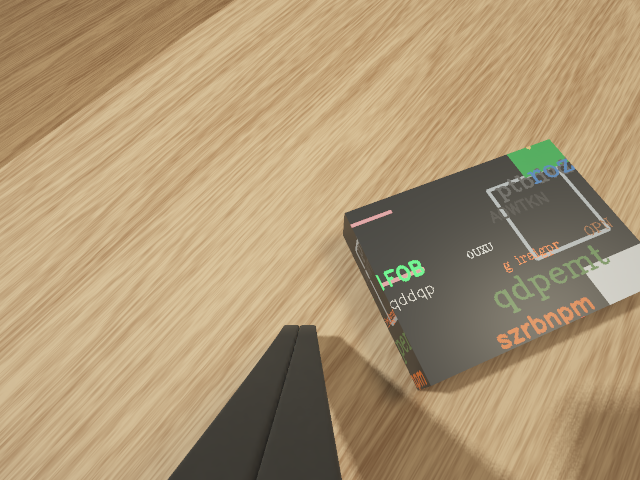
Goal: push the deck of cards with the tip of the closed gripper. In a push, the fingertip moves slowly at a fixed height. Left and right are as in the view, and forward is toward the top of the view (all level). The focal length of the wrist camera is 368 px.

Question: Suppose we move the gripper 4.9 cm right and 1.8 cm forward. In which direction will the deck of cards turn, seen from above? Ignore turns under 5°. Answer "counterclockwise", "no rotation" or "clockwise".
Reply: no rotation
